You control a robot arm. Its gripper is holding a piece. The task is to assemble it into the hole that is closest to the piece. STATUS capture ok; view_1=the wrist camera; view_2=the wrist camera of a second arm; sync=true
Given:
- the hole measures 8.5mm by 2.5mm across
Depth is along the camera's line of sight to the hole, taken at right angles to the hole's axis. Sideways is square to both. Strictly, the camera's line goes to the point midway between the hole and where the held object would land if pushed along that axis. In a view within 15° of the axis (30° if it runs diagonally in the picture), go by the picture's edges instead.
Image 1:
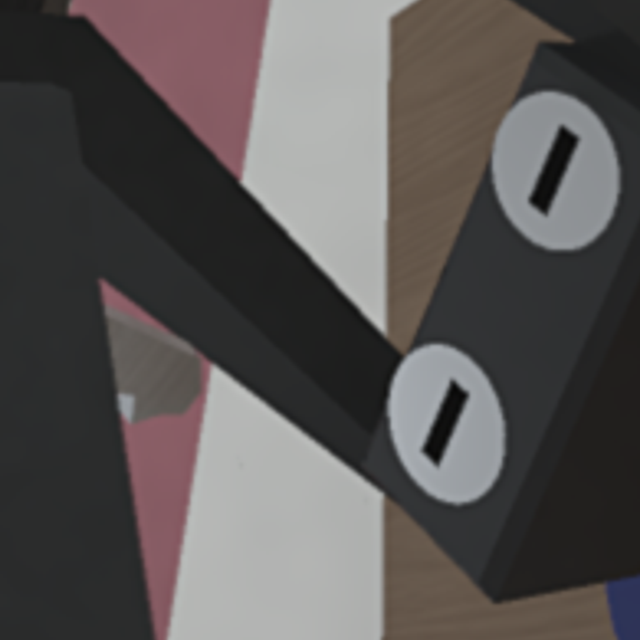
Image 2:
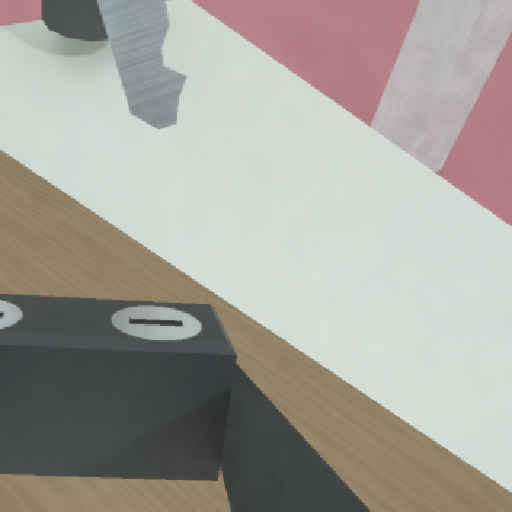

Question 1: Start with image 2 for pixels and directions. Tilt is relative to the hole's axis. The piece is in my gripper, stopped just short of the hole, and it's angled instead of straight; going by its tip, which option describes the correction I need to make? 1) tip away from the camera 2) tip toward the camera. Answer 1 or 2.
2

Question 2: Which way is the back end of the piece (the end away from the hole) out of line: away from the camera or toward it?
Toward it

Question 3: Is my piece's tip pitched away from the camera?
Yes.

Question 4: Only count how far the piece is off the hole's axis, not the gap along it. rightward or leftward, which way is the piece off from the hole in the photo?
leftward

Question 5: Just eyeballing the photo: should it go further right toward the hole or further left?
It should go further right.

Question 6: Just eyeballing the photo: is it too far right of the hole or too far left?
It's too far left.

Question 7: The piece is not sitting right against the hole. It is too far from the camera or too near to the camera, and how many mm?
Too near to the camera, by 5.2 mm.

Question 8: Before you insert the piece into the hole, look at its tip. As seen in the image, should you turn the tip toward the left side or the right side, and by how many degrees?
The left side, 22 degrees

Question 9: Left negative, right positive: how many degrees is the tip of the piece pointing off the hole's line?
22°

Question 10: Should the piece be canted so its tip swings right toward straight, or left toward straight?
Left
